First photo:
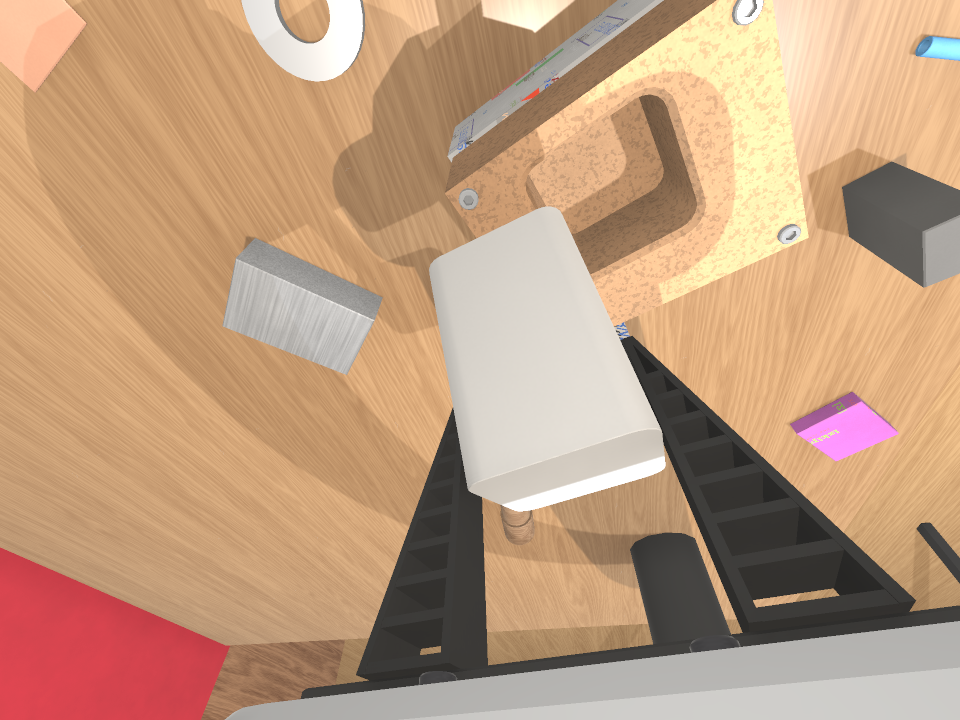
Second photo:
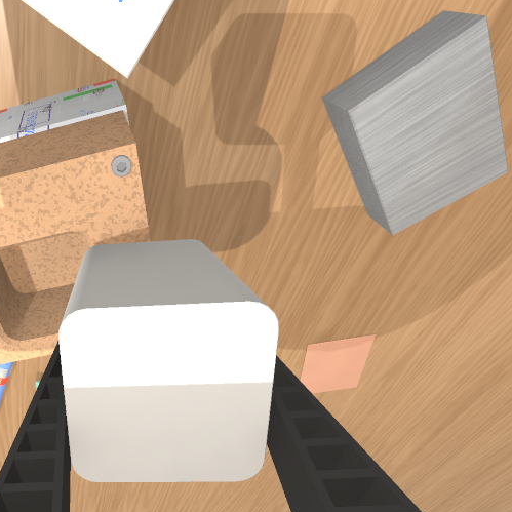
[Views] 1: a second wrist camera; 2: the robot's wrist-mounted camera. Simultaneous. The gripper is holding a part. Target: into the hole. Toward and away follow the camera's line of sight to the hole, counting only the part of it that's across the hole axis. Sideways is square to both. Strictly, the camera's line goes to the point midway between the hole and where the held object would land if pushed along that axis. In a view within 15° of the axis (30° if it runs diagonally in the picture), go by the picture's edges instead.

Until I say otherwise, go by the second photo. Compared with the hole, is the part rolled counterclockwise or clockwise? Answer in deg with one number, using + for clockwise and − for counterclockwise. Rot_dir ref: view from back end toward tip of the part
9
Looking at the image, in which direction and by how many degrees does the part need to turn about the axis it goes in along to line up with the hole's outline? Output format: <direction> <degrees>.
counterclockwise 9
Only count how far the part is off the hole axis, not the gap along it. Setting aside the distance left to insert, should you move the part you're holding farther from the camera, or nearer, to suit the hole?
Farther
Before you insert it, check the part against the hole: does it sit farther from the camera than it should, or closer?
Closer
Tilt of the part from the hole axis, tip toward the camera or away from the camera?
away
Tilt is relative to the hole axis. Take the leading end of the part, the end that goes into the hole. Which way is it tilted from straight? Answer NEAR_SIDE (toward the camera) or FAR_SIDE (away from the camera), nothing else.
FAR_SIDE
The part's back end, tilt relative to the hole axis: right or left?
left
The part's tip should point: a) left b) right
a
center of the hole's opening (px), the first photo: [613, 200]
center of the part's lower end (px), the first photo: [510, 277]
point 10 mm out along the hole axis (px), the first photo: [620, 212]
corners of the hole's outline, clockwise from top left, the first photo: [517, 179], [661, 83], [704, 219], [578, 284]
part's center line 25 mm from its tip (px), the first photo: [530, 339]
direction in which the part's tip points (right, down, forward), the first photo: [-0.19, -0.83, 0.52]
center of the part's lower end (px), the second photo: [145, 301]
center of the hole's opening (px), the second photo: [43, 295]
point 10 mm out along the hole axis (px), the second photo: [42, 311]
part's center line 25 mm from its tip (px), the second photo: [150, 327]
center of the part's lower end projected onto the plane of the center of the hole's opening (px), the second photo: [139, 278]
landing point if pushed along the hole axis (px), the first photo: [509, 255]
